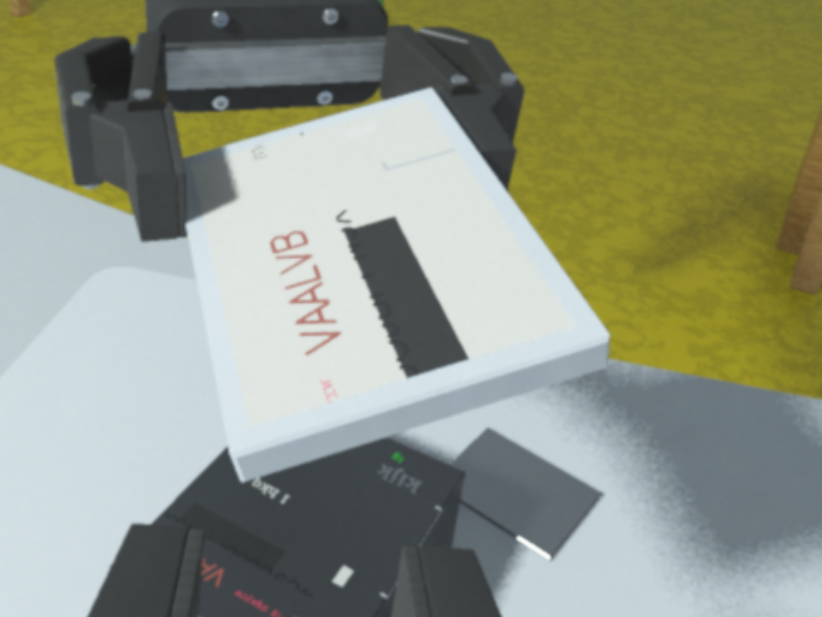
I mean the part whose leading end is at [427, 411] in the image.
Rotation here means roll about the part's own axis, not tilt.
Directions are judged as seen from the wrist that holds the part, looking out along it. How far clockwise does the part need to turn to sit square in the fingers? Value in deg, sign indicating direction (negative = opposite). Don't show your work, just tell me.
-14
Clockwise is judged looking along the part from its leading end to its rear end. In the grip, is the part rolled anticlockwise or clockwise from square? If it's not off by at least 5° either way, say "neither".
anticlockwise
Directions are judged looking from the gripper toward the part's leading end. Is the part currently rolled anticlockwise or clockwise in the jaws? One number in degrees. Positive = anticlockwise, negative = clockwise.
-14
